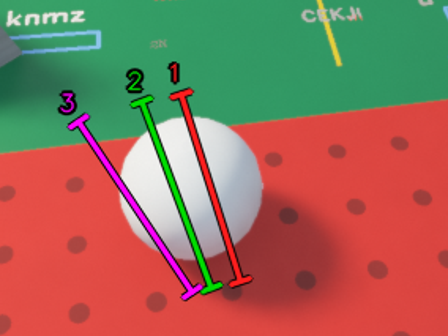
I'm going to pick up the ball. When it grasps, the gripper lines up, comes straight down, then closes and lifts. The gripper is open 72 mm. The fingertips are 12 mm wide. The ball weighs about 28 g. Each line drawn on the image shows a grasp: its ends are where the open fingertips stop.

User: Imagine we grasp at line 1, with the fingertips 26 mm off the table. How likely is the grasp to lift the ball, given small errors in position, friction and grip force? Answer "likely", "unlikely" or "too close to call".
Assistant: likely
